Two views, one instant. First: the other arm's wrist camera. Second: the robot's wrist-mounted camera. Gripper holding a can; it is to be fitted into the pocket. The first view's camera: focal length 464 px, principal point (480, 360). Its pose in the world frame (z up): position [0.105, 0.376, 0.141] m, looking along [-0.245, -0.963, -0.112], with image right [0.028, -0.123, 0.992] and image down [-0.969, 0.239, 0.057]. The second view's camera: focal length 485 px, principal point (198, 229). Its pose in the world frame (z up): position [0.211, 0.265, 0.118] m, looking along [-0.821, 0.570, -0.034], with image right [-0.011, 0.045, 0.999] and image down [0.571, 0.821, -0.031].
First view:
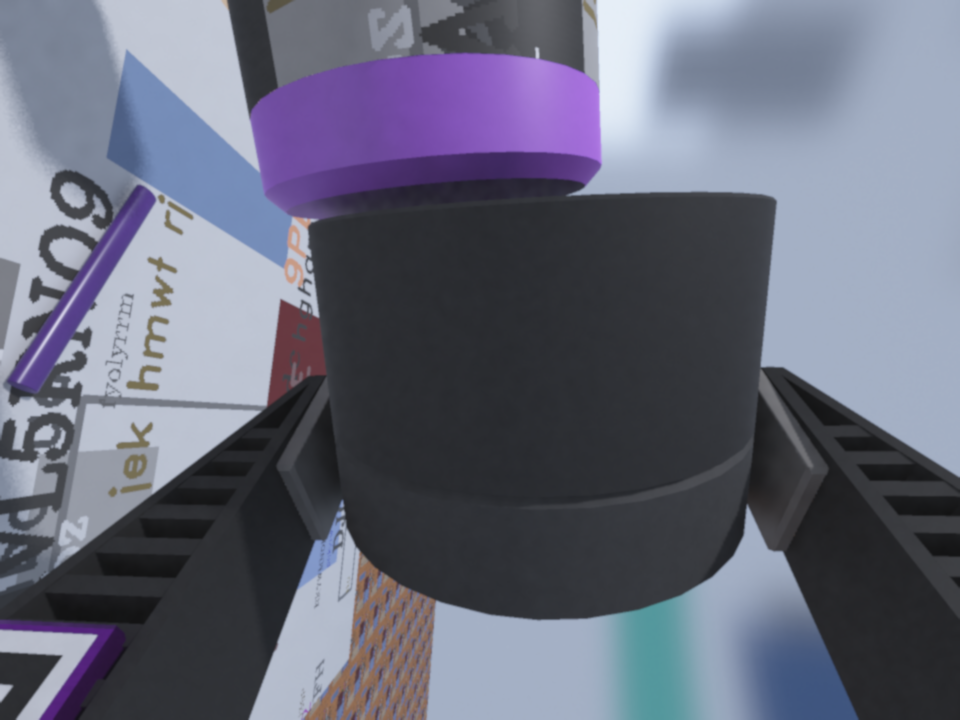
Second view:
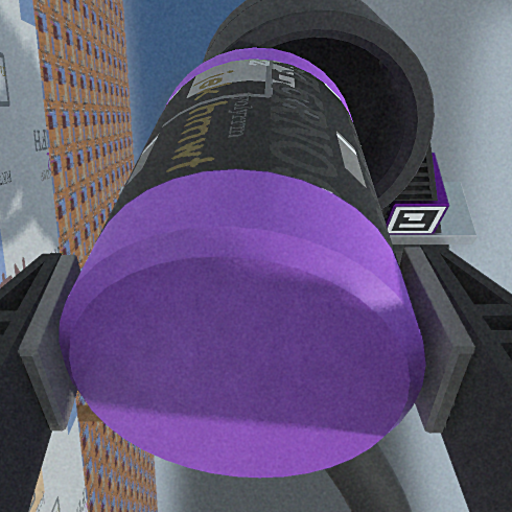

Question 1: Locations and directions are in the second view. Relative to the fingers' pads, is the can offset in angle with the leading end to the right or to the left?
Right
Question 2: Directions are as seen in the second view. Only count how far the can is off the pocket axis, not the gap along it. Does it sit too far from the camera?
No.
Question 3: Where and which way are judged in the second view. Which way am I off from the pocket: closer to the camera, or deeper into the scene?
Closer to the camera.
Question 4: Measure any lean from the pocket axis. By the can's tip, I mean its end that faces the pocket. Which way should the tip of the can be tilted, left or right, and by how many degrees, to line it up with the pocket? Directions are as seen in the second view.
Left, 3 degrees
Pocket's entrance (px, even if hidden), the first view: (529, 218)
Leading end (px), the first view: (438, 203)
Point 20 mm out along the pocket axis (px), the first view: (525, 45)
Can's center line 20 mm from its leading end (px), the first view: (420, 35)
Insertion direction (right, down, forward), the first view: [0.05, 0.97, 0.24]
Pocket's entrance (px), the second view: (306, 139)
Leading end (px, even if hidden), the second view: (254, 142)
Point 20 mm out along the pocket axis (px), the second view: (316, 182)
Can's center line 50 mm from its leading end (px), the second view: (240, 291)
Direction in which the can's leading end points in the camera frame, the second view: [0.13, -0.57, 0.81]
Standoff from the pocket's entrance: 2.5 mm
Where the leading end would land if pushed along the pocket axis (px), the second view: (254, 137)
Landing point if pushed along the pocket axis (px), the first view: (440, 223)
